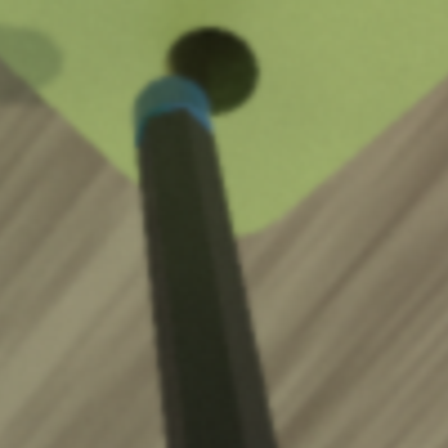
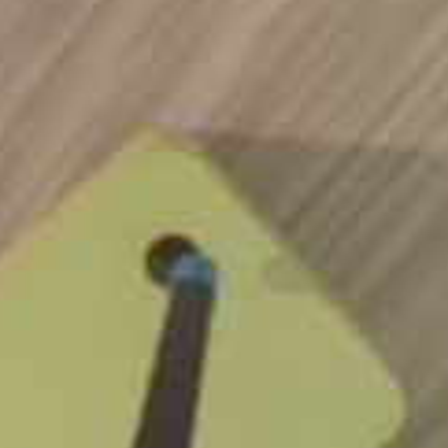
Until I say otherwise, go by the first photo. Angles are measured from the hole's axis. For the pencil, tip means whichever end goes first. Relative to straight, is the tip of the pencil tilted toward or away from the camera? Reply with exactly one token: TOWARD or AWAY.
AWAY

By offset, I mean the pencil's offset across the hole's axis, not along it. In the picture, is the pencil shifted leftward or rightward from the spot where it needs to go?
It's shifted leftward.

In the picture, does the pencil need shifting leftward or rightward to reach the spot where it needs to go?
It needs shifting rightward.

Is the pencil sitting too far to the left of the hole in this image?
Yes

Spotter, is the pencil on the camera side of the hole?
No

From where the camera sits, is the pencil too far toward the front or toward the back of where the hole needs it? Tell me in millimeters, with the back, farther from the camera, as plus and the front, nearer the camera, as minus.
+1.1 mm

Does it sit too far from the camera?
Yes.

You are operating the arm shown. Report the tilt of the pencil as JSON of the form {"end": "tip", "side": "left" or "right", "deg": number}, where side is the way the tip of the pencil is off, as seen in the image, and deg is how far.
{"end": "tip", "side": "left", "deg": 5.4}

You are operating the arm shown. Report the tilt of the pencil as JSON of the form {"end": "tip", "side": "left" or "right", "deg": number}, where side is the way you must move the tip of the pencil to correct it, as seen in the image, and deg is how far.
{"end": "tip", "side": "right", "deg": 5.4}
